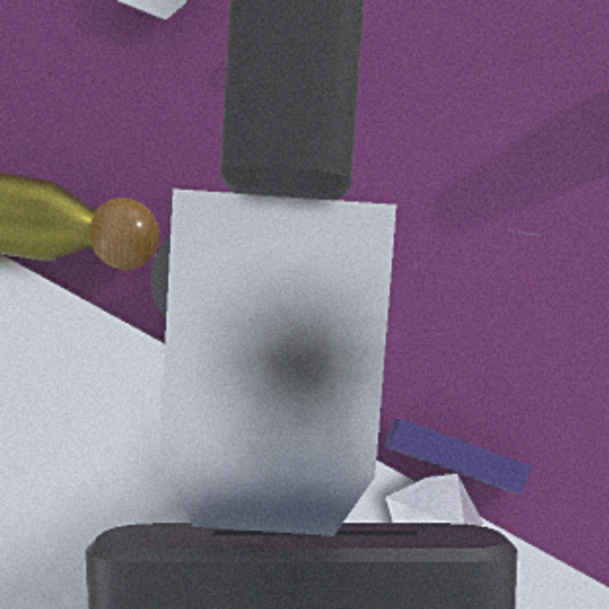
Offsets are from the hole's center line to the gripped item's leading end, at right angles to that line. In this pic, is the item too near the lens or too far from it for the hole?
Too near
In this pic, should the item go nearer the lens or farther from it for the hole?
Farther
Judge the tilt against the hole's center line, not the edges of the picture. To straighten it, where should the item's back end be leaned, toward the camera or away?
It should be leaned toward the camera.
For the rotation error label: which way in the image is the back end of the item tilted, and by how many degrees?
Right, 4°
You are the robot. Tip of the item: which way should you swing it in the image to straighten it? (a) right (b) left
a
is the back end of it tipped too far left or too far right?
right
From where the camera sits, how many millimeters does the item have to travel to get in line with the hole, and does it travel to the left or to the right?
7.1 mm, to the right
